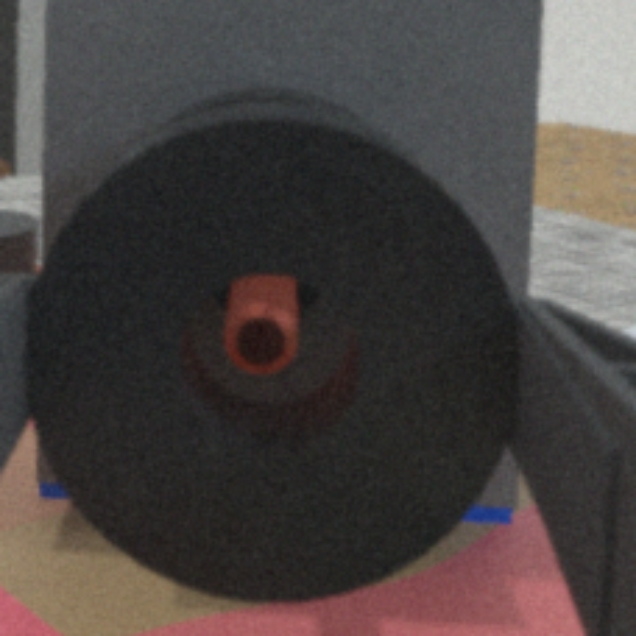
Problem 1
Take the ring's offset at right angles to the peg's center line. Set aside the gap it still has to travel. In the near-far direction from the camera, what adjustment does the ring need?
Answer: Move it farther from the camera.
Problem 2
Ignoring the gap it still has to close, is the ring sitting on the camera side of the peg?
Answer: Yes
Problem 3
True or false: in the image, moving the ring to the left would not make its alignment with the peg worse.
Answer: True
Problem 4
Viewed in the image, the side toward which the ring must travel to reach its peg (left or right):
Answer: Left
